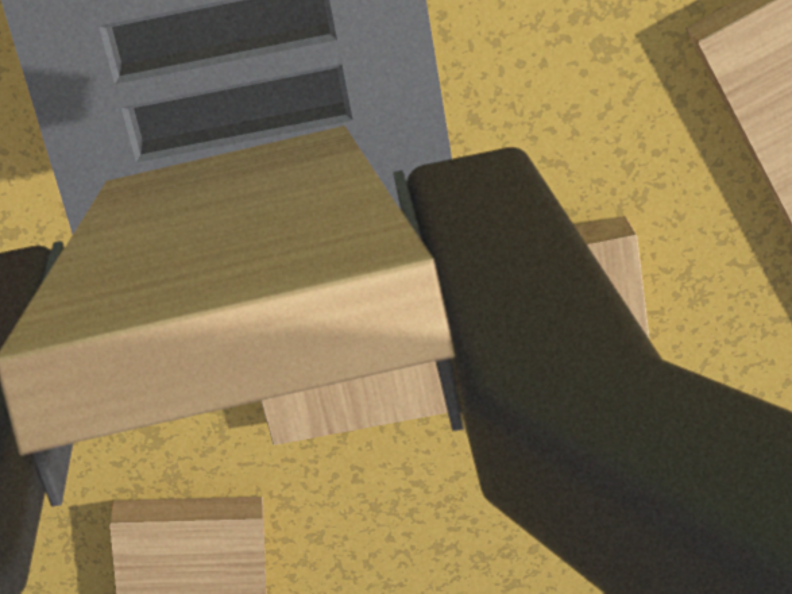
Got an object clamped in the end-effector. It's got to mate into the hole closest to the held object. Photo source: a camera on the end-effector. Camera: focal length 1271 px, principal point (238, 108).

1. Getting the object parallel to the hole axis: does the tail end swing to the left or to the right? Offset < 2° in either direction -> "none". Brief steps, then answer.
Tip at (231, 179)
50 mm back along its center line: (226, 307)
If it were straight, that would be at (227, 511)
The difference has a component of 2.4 px to the left
At about 14.93 px/mm, that's 2.4 / 14.93 = 0.2 mm
Its tail end leans asin(0.2 / 50) = 0° that way
So: none

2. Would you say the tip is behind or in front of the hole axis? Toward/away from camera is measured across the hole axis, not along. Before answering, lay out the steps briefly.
Tip at (231, 179), hole at (237, 114)
Gap along the axis ≈ 23.3 mm
Pushed straight in, it lands at (232, 92)
Its miss has a component of 21.9 px toward the viewer
Scale that way ≈ 7.53 px/mm
Offset = 21.9 / 7.53 = 2.9 mm
So: In front

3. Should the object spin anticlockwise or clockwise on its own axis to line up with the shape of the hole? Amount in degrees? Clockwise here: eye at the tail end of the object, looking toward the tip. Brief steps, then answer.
Across its tip, its midline runs from (113, 207) to (350, 152)
Matched to the hole, that would run from (112, 204) to (351, 154)
So it's rolled about 1° anticlockwise
So: 1° clockwise

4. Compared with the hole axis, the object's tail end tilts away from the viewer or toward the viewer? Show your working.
If it were straight, the object would be seen about 27° from end-on
It's seen about 10° from end-on
Its tail end leans 27 - 10 = 17° toward the viewer, so its tip points away from the viewer
So: Toward
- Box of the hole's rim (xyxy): [127, 69, 346, 156]
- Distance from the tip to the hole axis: 3.0 mm
